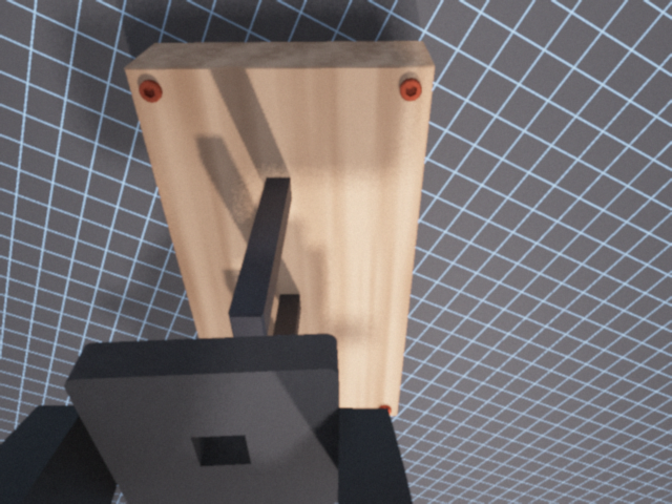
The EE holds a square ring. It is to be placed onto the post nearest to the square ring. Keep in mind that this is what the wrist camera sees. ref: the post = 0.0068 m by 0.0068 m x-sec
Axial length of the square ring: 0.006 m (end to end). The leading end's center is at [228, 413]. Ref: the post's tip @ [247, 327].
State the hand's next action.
Swing the square ring's tail end 3° left and 2° away from the camera, pivoting on its leading end. Then push it straight on.
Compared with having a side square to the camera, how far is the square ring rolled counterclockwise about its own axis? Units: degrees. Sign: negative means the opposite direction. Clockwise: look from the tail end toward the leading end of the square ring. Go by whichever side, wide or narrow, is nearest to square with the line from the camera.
14
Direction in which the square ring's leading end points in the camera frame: [-0.04, -0.58, 0.82]
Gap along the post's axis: 18.9 mm
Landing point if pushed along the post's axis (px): [248, 325]
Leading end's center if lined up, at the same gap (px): [227, 414]
